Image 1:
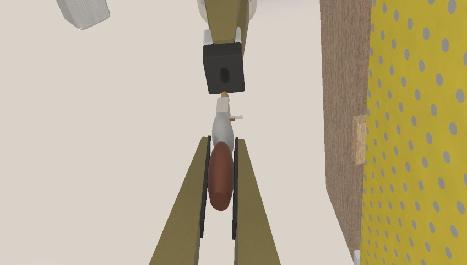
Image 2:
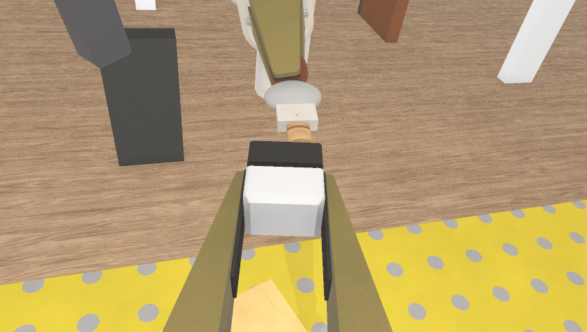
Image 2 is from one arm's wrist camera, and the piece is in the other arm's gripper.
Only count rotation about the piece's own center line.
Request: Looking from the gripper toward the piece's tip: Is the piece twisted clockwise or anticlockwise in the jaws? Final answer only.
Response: Anticlockwise

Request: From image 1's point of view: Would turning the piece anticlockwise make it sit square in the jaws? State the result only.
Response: No

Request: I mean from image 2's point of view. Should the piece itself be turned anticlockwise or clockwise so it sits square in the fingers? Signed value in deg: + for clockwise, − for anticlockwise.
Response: -8
